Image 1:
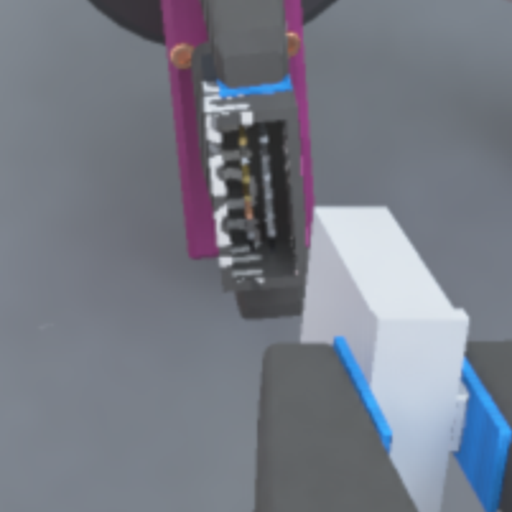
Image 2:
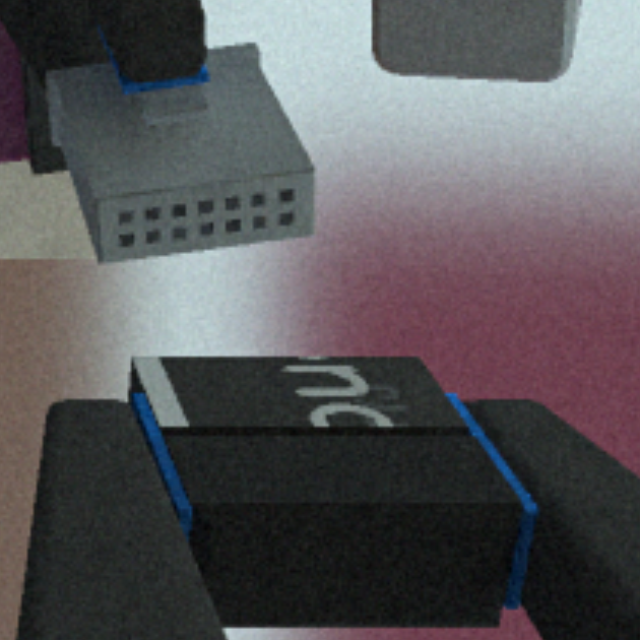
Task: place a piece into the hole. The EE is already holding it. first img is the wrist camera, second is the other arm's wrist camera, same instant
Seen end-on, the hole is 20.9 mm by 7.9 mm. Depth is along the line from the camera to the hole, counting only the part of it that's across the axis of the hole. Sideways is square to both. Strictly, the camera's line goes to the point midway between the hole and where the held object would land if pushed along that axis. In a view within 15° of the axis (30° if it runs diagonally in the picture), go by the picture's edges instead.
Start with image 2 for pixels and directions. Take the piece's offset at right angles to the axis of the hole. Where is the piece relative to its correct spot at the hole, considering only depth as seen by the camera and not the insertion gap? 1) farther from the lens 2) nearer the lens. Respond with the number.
2
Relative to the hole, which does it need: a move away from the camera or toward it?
away
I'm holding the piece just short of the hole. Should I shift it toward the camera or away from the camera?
I should shift it away from the camera.
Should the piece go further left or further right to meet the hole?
left
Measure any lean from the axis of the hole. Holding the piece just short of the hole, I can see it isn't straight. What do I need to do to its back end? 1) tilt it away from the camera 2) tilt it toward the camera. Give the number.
1
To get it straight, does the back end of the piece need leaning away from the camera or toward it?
Away from the camera
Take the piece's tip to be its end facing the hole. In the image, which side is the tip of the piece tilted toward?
Left
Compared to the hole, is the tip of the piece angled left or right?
Left.
